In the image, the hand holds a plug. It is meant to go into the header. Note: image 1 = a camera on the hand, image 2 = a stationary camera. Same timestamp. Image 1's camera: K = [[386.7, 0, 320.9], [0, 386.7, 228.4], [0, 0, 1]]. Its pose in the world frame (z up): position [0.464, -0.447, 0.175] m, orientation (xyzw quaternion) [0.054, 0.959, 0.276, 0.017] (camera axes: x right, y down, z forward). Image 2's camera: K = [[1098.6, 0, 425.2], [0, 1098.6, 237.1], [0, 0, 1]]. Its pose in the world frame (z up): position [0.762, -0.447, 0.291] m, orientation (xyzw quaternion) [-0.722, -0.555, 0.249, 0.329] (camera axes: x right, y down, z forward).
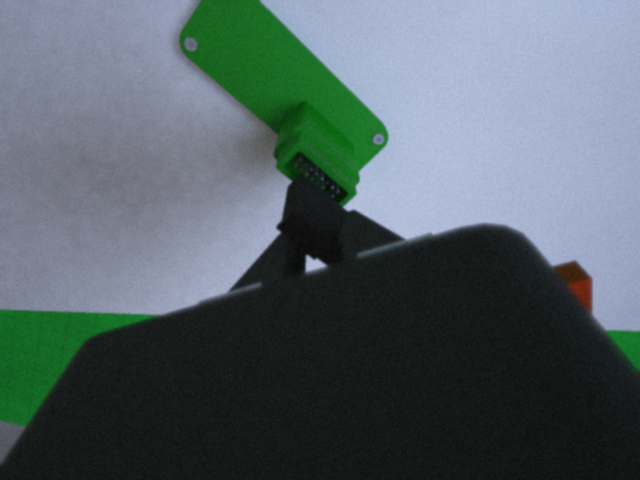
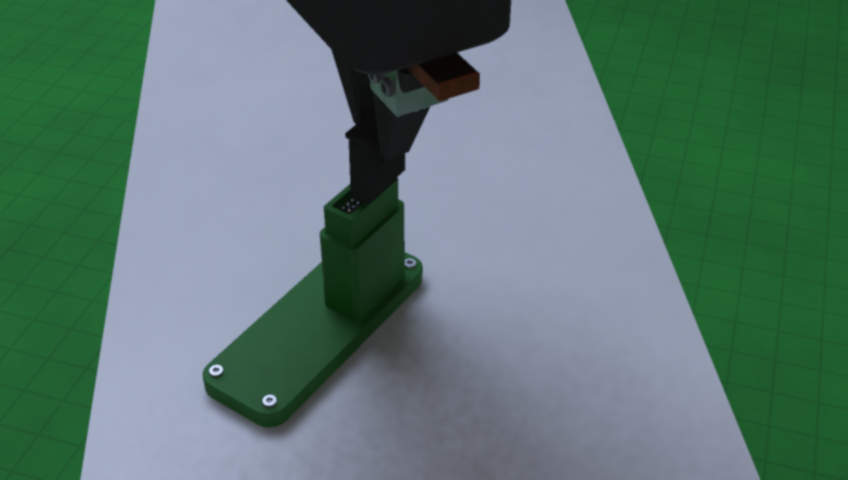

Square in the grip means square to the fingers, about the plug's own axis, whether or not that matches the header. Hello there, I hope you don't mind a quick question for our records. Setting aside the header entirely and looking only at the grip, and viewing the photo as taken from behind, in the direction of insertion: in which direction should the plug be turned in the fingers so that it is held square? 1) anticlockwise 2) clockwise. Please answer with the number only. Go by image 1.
2
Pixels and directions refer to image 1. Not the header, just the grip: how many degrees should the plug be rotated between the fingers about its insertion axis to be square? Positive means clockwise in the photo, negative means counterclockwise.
27°
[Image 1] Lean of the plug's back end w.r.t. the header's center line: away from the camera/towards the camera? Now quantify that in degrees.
away, 1°
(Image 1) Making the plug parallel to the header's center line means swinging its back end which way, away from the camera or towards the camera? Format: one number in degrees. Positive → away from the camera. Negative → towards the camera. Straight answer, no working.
-1
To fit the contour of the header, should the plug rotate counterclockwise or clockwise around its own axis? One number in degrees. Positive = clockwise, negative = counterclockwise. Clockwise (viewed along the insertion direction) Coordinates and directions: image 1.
0
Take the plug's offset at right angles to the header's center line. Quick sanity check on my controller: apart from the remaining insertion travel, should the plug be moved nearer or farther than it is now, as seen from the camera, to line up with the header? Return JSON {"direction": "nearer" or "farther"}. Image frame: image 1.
{"direction": "nearer"}
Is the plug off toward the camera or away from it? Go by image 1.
away
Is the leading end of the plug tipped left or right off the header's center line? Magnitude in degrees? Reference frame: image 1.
0°
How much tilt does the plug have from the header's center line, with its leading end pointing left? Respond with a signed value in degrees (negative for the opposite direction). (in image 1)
0
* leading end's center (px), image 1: (319, 200)
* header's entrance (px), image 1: (317, 180)
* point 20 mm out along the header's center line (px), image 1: (316, 208)
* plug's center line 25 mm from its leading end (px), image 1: (317, 240)
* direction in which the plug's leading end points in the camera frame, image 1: [0.01, -0.54, 0.84]
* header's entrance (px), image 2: (361, 192)
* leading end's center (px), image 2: (378, 183)
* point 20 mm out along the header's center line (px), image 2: (359, 145)
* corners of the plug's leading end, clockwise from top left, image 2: (349, 196), (388, 162), (406, 169), (367, 204)
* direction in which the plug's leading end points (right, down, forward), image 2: [-0.02, 0.75, 0.66]
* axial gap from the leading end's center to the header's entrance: 2.9 mm
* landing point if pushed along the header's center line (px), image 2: (378, 189)
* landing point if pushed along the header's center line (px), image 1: (319, 196)
